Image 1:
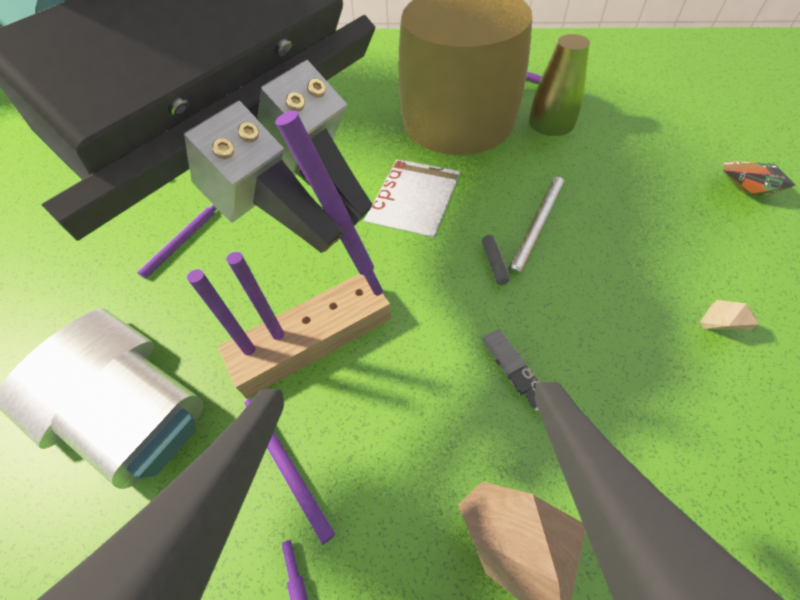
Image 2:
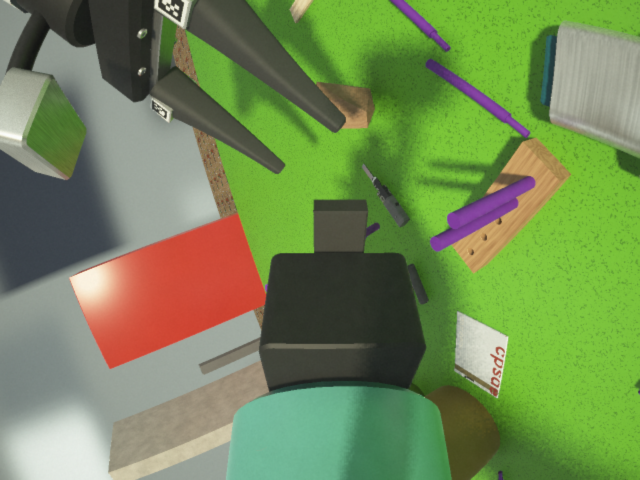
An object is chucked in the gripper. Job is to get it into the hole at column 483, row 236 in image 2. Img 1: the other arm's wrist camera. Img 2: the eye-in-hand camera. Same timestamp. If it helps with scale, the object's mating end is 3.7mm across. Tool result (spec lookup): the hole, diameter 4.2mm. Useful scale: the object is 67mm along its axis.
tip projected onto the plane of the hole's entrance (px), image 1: [387, 349]
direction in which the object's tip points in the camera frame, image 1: [0.29, 0.60, 0.75]
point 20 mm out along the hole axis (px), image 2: [459, 250]
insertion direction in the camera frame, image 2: [0.85, -0.34, 0.41]
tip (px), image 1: [378, 292]
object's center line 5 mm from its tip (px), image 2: [371, 229]
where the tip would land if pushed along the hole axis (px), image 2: [437, 200]
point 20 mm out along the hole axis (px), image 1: [325, 280]
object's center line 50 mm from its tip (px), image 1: [318, 177]
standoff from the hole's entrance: 43.6 mm

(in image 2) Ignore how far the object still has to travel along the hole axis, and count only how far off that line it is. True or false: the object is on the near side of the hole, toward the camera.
False

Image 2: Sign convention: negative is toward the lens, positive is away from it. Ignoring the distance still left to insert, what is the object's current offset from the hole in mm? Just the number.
20.2

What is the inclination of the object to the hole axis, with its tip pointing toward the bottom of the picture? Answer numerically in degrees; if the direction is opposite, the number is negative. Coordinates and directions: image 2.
-7.5
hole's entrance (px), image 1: [333, 306]
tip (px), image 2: [377, 225]

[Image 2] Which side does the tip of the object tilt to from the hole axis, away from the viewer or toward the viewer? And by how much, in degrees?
away, 12.8°

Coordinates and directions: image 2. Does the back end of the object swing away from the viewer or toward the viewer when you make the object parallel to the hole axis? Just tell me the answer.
away
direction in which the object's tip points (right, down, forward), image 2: [0.69, -0.39, 0.61]

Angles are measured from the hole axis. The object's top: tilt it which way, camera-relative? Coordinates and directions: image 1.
Toward the camera.

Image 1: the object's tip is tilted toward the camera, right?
yes

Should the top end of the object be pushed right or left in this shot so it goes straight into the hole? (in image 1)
Right.

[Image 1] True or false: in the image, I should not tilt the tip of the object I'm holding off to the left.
False
